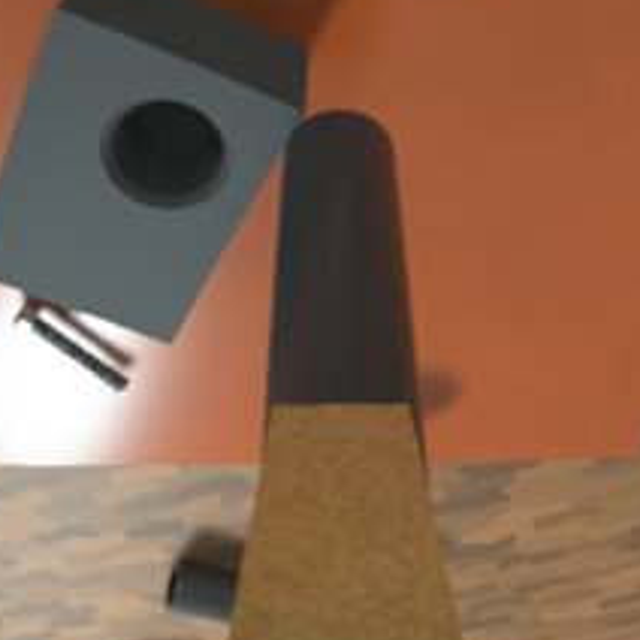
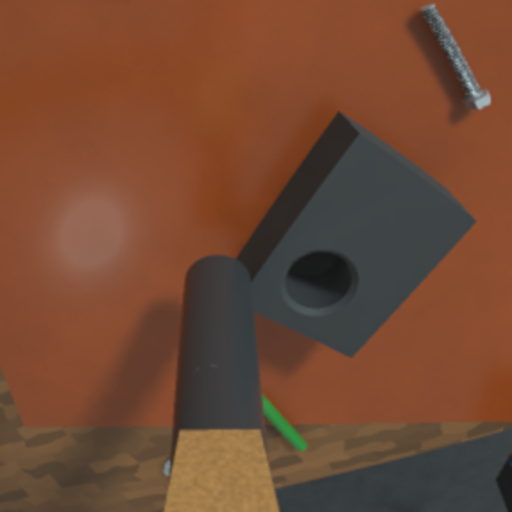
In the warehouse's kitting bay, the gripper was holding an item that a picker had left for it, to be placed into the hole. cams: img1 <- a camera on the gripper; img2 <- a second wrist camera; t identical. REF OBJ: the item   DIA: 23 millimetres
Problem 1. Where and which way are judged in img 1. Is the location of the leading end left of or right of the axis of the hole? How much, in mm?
right, 35.7 mm
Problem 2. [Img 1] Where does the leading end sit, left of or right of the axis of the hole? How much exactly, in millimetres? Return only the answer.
right, 35.7 mm
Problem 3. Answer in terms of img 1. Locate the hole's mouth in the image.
[165, 154]
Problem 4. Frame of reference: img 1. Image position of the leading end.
[339, 157]
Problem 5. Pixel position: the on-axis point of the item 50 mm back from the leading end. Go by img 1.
[341, 325]
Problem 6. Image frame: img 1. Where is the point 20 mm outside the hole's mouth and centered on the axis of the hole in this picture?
[149, 210]
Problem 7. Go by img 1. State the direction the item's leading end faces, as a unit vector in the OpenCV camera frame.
[-0.03, -0.74, 0.68]
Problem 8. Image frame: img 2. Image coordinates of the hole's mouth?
[319, 284]
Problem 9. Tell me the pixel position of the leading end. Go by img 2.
[217, 283]
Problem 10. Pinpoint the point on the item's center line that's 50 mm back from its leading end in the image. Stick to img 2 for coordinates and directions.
[218, 383]
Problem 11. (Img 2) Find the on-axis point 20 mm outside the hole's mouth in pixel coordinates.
[329, 317]
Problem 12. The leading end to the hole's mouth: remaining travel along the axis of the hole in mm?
1.6 mm
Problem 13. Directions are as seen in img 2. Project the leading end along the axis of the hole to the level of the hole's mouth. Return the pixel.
[217, 281]
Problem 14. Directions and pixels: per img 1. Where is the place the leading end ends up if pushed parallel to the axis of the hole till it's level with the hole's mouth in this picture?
[339, 153]
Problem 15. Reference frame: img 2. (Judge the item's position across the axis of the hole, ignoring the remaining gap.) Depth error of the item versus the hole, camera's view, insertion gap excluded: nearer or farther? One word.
nearer
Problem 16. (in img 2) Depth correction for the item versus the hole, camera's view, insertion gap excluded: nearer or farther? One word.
farther
